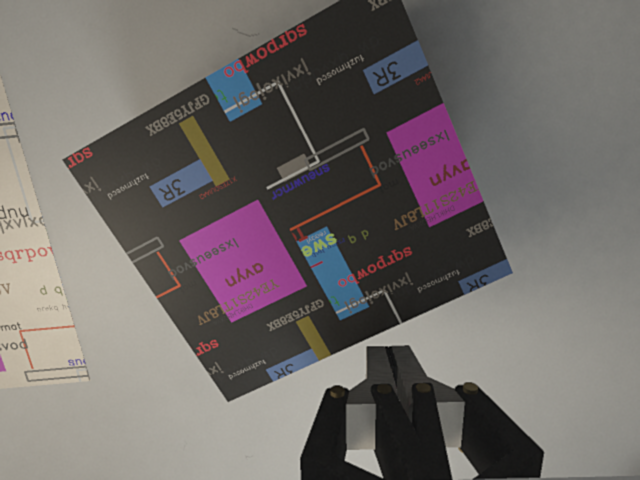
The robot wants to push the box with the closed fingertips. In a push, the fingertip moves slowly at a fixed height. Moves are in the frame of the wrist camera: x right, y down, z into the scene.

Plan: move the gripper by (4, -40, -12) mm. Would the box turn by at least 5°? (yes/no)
yes
